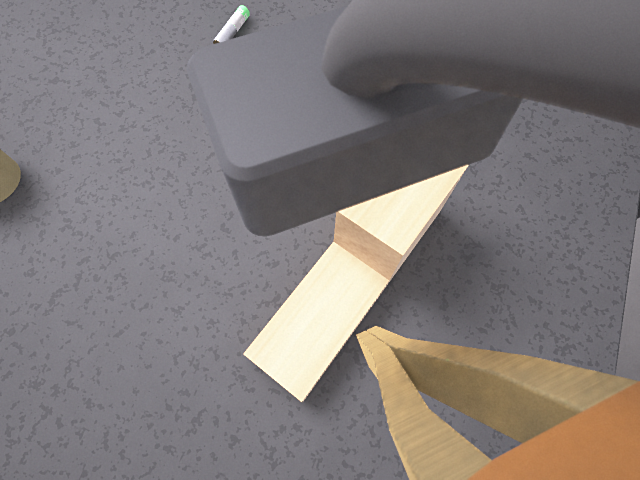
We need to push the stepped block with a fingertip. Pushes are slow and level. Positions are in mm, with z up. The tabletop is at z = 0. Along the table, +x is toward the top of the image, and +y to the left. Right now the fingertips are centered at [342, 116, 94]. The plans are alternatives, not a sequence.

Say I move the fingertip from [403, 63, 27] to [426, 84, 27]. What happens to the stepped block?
It slides, and turns counterclockwise by about 15° (seen from above).

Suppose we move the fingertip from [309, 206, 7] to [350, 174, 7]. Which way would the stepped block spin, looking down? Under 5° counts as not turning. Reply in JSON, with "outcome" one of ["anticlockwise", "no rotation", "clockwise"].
{"outcome": "no rotation"}

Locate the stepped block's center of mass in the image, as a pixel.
[375, 237]

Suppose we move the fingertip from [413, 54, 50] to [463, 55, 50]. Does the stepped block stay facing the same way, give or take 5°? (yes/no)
no

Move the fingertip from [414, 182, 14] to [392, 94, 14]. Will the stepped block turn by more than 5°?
Yes.

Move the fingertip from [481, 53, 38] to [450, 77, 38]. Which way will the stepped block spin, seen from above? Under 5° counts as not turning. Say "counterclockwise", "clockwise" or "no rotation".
no rotation

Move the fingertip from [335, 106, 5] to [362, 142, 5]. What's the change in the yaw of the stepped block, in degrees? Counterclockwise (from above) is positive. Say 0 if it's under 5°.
-16

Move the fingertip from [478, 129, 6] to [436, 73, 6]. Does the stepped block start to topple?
No

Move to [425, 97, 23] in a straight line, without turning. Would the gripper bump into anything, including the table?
Yes.

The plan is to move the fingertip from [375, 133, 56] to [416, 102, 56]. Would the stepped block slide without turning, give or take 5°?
Yes.

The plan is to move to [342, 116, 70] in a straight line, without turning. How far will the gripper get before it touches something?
All the way

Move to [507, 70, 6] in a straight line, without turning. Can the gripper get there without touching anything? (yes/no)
no
